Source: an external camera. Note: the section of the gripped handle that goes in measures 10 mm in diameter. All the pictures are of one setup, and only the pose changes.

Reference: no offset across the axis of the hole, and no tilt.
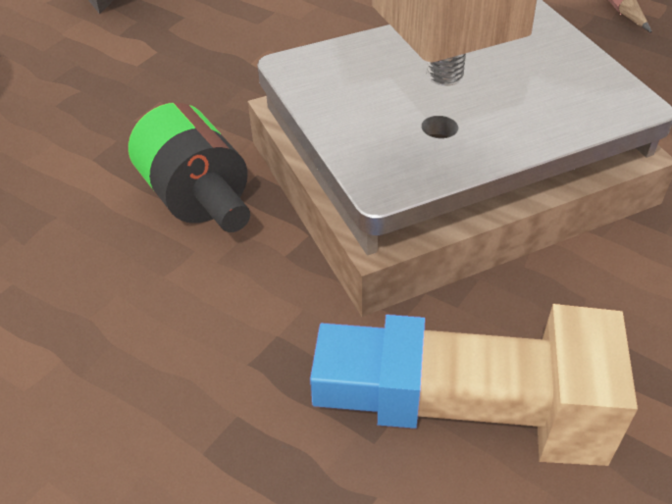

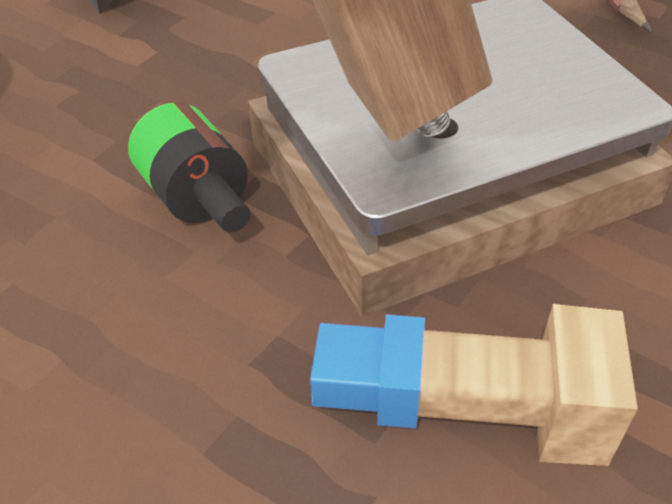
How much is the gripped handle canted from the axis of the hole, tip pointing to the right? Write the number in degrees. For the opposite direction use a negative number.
+18

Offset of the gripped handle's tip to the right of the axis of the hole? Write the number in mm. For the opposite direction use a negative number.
-2.0

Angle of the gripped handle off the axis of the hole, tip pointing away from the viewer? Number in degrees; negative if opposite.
+11

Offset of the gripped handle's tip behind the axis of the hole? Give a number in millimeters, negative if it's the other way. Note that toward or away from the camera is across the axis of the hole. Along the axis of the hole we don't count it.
-1.1

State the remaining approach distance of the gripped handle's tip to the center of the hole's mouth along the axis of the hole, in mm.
1.8 mm

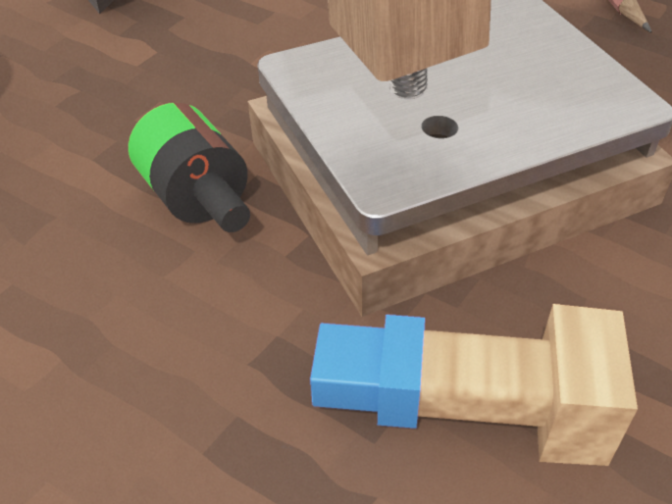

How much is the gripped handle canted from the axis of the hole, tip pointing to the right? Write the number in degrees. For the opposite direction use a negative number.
+4

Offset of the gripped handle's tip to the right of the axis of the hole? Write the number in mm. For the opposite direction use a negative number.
-9.1

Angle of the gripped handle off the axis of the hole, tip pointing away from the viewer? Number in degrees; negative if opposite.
+2

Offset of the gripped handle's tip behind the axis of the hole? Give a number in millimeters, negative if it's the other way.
-4.4

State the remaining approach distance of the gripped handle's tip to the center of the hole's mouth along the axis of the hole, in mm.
14.7 mm

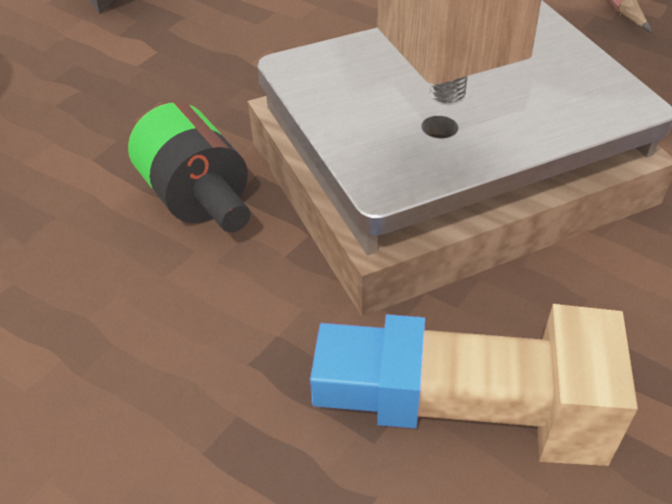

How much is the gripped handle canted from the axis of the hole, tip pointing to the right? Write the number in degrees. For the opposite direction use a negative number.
0

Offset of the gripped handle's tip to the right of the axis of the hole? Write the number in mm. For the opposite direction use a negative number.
+1.1

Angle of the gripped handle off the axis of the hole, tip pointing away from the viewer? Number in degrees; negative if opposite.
0

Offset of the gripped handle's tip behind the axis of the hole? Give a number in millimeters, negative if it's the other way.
+1.0

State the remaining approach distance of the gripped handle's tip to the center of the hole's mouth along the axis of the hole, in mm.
9.8 mm

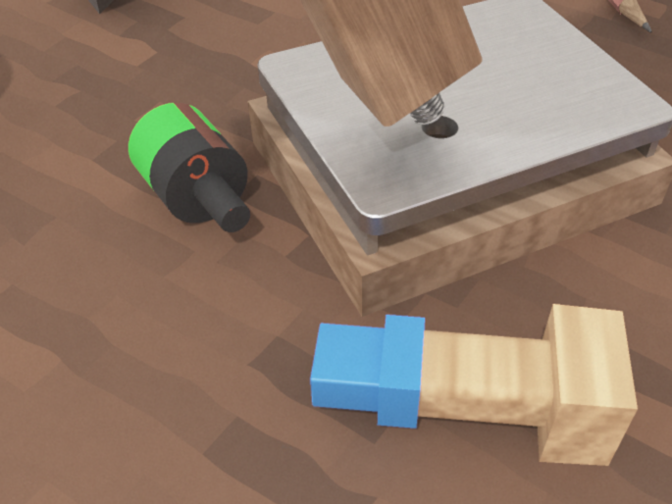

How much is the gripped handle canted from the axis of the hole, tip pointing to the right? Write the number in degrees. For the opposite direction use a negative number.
+22

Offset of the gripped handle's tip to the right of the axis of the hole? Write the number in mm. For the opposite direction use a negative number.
-3.5

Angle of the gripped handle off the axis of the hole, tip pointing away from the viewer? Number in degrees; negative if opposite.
+9

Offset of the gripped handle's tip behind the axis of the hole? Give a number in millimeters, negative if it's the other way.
+1.0

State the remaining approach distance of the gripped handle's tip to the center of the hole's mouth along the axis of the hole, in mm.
3.9 mm

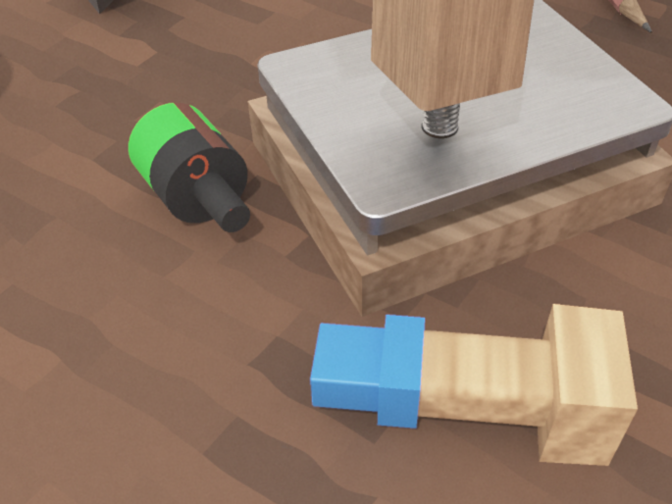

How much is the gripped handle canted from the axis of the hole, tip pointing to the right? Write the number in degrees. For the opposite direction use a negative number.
0

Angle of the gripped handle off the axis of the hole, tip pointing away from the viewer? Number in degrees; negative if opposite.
-5

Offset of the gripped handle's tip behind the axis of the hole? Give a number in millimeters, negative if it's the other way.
-2.7

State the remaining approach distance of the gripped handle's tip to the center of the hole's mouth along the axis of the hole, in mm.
2.2 mm

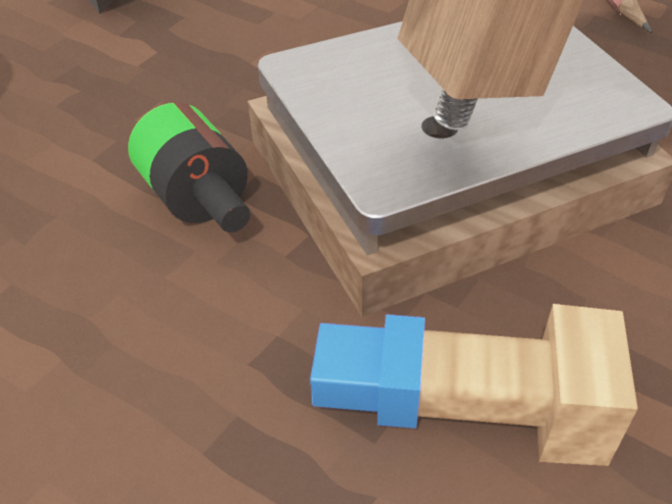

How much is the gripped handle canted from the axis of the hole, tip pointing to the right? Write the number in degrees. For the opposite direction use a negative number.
-13

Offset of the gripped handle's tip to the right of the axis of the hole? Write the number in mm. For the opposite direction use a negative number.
+2.7

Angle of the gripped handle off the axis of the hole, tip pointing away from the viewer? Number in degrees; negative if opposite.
-8

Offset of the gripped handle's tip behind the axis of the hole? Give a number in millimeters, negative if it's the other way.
-3.1

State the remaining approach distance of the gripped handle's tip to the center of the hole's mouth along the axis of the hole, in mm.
4.9 mm

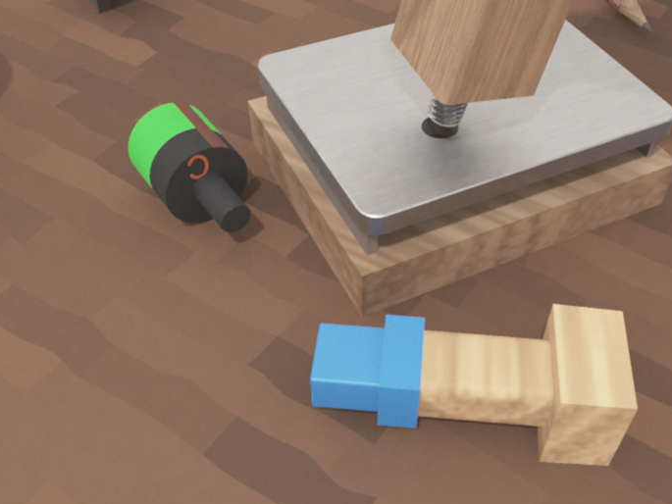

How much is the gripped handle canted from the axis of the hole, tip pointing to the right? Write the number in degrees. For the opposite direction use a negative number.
-12

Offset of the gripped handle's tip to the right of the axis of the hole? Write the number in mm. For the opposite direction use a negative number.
+0.9

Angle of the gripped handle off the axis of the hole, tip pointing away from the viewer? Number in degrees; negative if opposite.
-3

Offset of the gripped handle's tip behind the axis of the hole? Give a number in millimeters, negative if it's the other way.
+1.4

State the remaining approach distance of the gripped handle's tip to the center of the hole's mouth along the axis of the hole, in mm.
2.5 mm
